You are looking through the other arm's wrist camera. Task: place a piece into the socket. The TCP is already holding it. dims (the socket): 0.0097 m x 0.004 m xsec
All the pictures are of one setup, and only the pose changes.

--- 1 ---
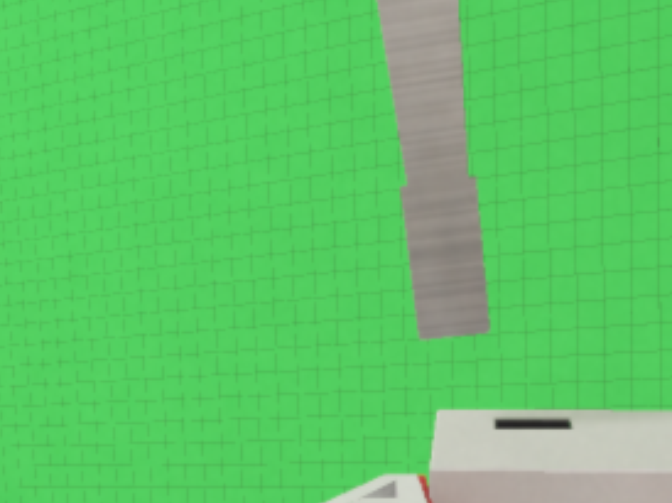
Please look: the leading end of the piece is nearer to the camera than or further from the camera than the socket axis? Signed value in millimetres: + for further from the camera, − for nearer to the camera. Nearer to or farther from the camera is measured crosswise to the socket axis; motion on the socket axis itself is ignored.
+0.2

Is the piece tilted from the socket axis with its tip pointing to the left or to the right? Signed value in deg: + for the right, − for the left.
+6
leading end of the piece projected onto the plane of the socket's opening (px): [454, 422]

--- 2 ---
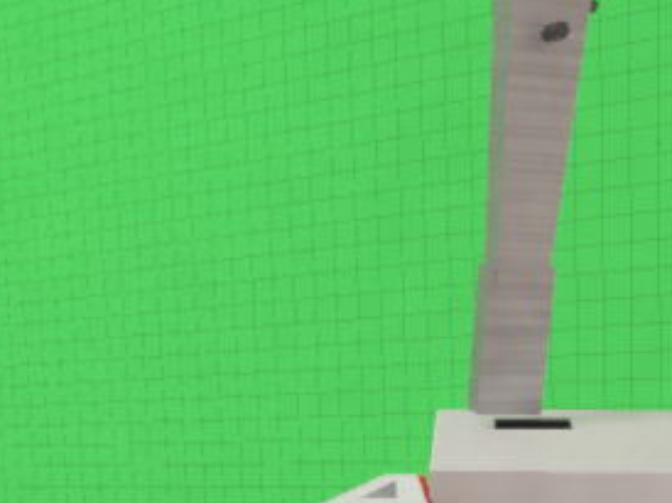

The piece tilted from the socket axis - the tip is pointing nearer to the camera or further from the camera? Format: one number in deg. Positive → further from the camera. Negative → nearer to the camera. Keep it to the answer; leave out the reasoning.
-6

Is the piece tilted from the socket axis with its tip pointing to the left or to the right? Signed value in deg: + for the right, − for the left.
-4
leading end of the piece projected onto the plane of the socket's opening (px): [503, 423]

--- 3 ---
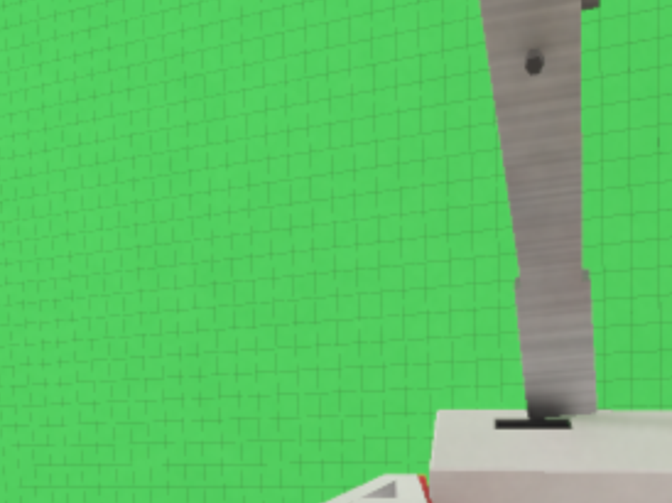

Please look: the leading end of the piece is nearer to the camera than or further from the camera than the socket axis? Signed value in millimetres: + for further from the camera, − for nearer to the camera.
+3.3

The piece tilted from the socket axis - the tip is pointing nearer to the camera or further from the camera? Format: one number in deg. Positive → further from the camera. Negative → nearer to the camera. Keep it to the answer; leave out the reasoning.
+15

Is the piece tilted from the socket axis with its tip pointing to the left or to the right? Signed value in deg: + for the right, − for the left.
+6
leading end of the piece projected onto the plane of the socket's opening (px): [561, 417]
